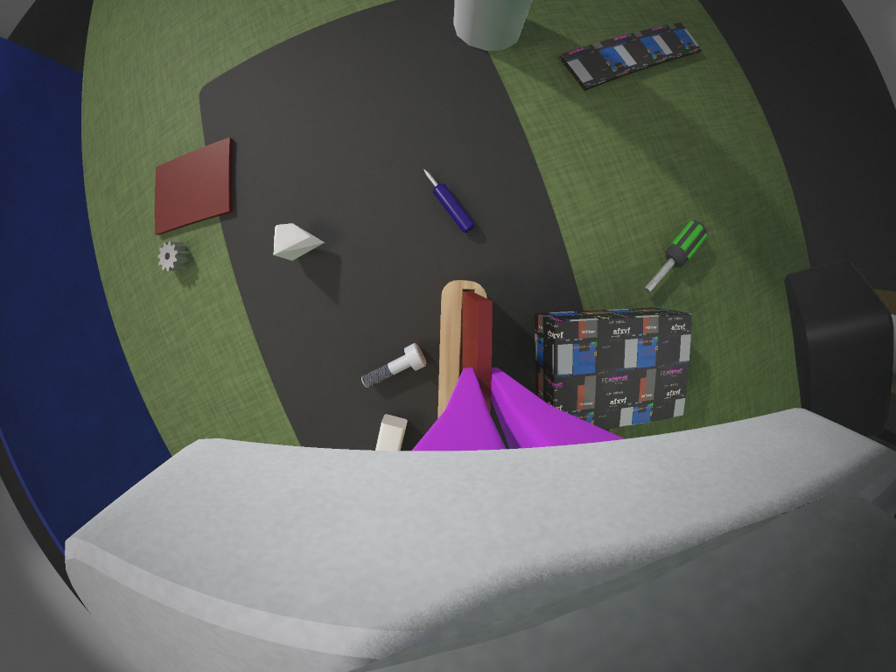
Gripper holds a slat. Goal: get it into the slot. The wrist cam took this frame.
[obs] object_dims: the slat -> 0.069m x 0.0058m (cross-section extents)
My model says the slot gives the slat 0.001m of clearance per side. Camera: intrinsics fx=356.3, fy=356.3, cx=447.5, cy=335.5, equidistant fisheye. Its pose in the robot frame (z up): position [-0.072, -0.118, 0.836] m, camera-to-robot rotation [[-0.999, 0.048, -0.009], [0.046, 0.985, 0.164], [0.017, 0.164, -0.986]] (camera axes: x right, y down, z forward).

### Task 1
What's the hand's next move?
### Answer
Twist the slat 2.3° clockwise, as seen from its rear end. Then push it straight in.
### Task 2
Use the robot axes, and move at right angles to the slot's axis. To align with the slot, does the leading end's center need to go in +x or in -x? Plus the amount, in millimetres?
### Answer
-x, 0.2 mm
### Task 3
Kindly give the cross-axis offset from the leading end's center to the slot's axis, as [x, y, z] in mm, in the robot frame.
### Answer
[-0.2, 0.1, 0.0]
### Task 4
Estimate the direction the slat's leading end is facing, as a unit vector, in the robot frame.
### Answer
[0.00, 0.00, -1.00]
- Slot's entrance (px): [466, 343]
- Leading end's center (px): [466, 345]
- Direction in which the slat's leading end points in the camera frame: [-0.02, -0.16, 0.99]
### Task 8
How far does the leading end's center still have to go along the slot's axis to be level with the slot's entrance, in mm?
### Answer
Hard to tell from nearly end-on: about 0 to 12 mm. A side view would settle it.
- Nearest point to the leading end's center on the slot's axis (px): [467, 345]
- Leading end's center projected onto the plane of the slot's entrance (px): [466, 343]
